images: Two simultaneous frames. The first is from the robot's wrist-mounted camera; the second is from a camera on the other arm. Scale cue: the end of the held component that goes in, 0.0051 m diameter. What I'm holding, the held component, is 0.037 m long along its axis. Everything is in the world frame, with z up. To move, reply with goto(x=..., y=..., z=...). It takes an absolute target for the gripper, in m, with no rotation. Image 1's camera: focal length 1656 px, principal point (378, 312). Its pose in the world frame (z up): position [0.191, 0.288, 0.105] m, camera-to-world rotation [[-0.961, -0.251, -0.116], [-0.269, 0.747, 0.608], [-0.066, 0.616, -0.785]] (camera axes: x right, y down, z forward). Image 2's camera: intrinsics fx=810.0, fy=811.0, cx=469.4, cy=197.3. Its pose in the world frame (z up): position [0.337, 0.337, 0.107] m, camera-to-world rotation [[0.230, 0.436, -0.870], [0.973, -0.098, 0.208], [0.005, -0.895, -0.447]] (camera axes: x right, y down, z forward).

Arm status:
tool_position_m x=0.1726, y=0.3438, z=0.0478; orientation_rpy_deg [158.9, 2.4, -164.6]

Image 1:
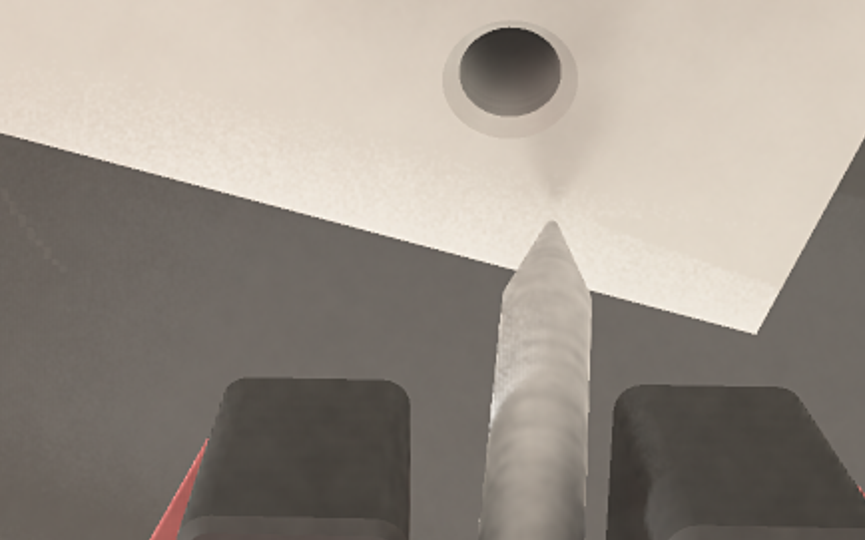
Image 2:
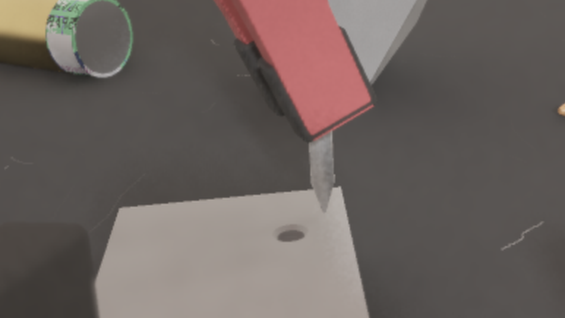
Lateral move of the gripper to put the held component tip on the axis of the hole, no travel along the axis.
goto(x=0.1779, y=0.3359, z=0.0478)

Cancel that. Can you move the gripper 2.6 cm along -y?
goto(x=0.1726, y=0.3178, z=0.0478)
